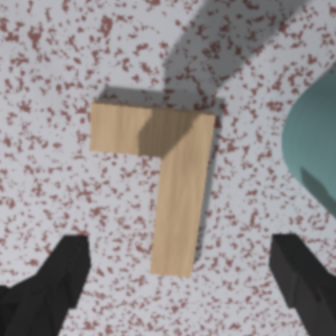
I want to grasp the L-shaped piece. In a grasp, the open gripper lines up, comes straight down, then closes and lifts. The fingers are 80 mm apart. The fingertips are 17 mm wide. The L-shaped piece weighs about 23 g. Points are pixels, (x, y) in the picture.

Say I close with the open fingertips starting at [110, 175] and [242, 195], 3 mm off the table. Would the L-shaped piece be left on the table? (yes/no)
no
